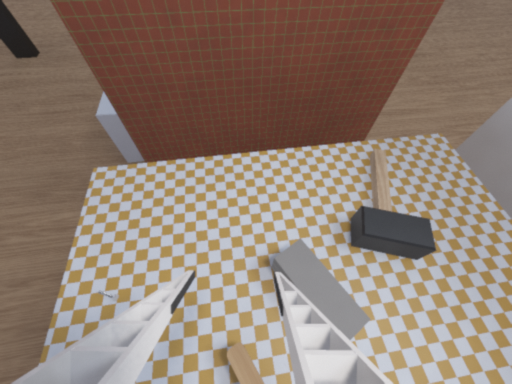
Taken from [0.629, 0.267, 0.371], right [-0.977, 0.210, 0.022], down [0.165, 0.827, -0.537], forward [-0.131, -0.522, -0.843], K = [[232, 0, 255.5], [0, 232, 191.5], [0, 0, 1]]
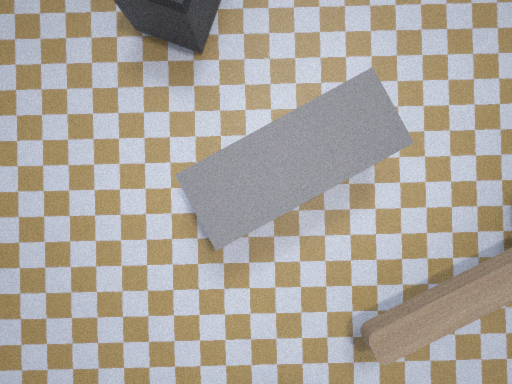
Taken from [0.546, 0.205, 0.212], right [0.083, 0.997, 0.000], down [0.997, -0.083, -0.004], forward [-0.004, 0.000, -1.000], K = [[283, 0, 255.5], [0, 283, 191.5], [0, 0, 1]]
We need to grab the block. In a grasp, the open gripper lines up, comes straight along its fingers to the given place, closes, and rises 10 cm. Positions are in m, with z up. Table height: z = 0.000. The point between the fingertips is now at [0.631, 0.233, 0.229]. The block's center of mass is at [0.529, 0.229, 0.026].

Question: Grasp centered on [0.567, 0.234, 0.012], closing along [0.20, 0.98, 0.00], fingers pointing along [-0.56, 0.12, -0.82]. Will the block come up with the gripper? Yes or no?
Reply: No
